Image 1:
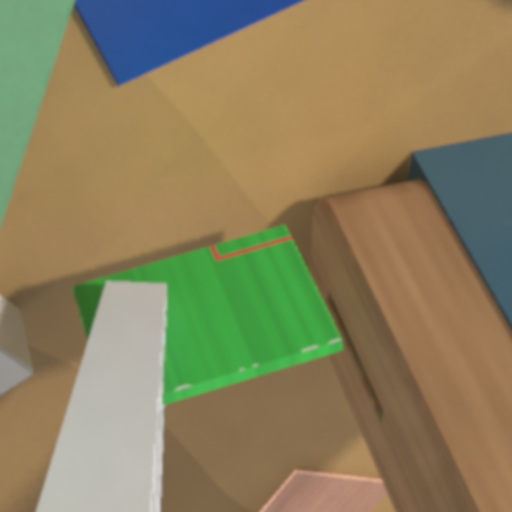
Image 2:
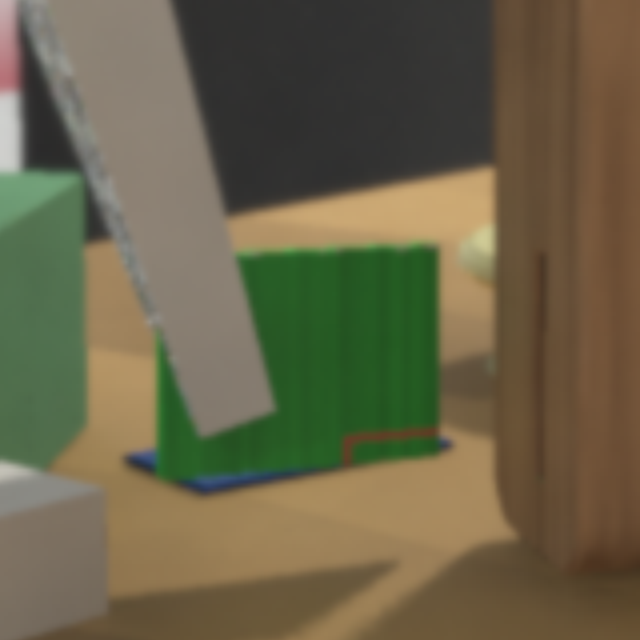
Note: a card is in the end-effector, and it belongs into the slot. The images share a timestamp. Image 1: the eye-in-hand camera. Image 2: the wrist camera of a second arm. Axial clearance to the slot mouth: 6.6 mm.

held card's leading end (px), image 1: [312, 284]
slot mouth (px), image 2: [539, 367]
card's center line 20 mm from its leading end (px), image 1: [174, 325]
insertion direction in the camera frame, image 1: [0.96, -0.20, 0.18]

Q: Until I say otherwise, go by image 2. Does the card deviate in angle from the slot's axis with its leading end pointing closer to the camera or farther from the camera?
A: farther
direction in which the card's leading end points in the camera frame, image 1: [0.95, -0.28, 0.12]
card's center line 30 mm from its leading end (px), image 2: [176, 367]

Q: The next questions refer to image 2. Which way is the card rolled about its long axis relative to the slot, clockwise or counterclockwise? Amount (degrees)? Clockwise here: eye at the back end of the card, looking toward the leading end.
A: counterclockwise, 3 degrees

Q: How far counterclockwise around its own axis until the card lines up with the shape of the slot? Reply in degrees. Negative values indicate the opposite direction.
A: -3

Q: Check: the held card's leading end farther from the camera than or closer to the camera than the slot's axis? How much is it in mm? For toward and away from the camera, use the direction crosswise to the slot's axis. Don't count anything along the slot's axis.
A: farther, 15.4 mm

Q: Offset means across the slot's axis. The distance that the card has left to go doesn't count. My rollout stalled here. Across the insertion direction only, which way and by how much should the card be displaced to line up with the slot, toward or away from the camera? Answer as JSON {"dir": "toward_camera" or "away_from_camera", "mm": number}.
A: {"dir": "toward_camera", "mm": 15.4}
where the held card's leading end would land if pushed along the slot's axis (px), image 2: [492, 345]
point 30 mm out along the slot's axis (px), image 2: [264, 387]
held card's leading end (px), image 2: [436, 349]
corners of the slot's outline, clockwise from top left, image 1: [326, 287], [381, 409], [380, 420], [325, 298]
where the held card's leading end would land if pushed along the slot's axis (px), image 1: [357, 274]
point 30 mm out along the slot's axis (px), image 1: [155, 394]

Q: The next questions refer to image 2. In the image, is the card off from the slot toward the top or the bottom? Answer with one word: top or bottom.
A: top
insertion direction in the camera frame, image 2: [0.94, -0.05, 0.34]
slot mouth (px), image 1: [352, 351]

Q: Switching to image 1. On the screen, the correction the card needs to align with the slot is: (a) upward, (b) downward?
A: (b) downward
